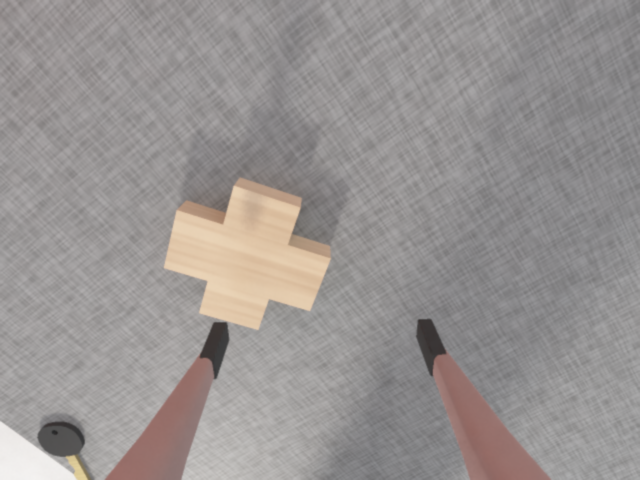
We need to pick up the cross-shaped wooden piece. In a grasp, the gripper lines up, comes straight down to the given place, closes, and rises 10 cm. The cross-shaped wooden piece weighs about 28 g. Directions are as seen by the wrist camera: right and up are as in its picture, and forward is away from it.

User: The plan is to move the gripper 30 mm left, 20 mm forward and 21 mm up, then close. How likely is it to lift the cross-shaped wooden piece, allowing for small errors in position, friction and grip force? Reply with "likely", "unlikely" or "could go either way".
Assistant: likely
